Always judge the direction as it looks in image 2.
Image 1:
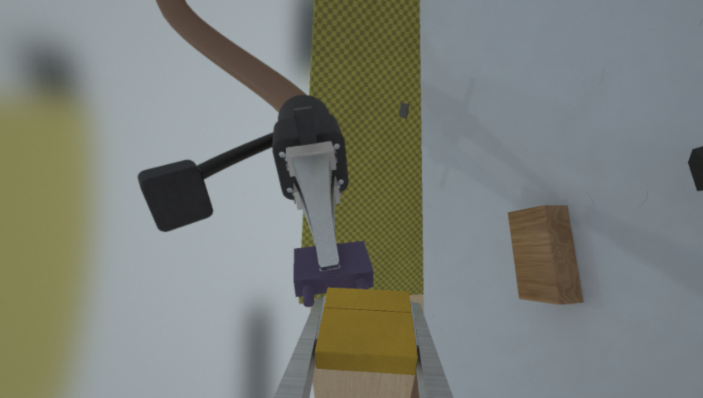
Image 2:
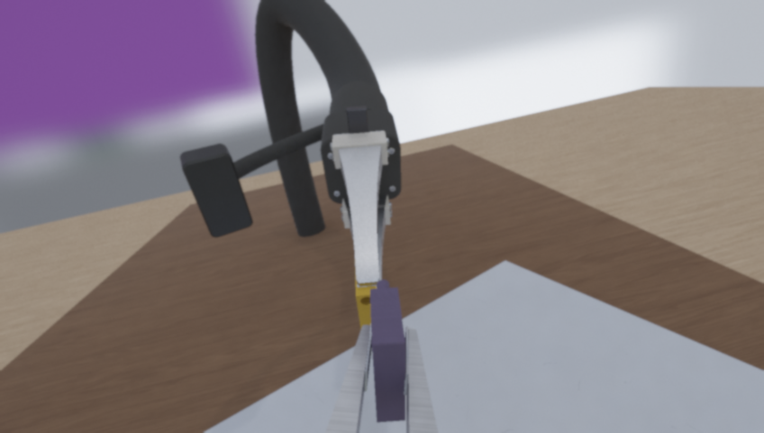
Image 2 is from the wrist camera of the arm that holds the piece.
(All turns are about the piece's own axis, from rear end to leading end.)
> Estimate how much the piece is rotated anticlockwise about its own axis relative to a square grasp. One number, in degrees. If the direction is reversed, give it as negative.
4
